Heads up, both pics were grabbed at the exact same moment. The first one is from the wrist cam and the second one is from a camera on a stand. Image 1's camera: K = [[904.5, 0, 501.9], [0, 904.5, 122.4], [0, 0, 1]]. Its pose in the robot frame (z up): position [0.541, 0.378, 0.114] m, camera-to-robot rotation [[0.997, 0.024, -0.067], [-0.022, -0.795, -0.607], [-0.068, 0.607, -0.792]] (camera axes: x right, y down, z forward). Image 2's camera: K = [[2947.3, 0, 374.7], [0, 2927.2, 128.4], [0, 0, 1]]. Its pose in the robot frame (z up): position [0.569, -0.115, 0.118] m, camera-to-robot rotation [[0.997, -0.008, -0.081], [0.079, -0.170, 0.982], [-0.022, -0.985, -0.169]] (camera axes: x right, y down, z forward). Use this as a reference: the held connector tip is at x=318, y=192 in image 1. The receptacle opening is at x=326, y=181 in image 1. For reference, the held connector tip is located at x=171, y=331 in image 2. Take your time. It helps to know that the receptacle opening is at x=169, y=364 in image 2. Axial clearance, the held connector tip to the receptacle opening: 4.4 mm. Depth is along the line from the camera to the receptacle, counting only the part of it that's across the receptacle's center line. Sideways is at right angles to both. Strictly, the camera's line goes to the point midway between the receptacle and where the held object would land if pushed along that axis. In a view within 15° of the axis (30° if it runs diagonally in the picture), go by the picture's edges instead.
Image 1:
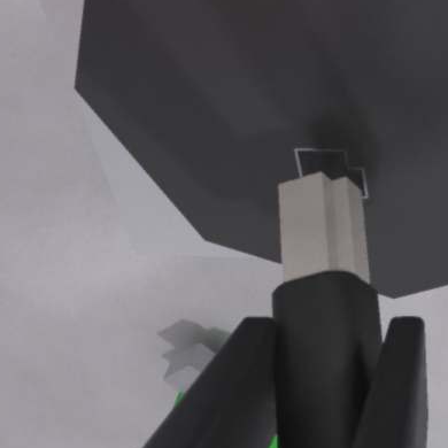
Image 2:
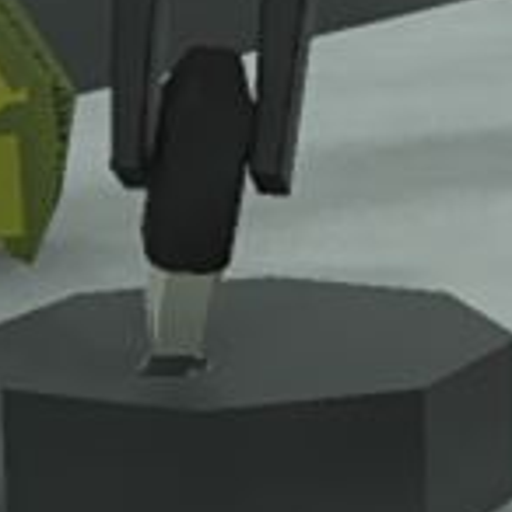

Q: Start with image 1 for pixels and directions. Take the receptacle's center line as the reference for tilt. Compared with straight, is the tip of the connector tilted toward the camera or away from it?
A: The tip is tilted 16° toward the camera.
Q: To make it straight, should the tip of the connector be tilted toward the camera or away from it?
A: The tip should be tilted 16° away from the camera.
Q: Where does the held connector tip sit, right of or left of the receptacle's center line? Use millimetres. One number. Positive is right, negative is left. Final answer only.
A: -0.5
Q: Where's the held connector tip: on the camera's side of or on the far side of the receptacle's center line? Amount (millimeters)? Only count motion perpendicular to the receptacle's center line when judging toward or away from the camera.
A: camera's side, 1.7 mm
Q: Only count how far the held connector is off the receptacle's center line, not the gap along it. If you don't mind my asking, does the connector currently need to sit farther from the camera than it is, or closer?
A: farther
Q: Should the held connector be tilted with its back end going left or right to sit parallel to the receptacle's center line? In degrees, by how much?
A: left, 20 degrees
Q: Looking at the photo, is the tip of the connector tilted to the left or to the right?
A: To the left.
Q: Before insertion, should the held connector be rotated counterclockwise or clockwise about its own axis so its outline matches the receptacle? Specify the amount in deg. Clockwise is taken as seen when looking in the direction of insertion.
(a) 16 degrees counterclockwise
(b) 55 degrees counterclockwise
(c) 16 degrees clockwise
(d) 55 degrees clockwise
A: c
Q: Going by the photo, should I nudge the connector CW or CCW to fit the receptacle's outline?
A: Nudge it 16° CW.
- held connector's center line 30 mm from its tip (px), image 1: x=333, y=401
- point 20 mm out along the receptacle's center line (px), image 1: x=292, y=281
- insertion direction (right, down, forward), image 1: [0.07, -0.61, 0.79]
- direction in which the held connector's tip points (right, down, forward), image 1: [-0.16, -0.85, 0.50]
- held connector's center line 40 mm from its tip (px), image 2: x=209, y=99
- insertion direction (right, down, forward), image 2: [0.02, 0.99, 0.17]
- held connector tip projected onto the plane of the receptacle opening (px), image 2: x=172, y=361
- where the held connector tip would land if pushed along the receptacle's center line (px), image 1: x=325, y=172
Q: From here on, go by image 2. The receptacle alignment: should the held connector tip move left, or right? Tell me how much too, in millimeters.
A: left, 0.4 mm
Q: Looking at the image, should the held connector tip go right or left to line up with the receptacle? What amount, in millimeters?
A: left, 0.4 mm
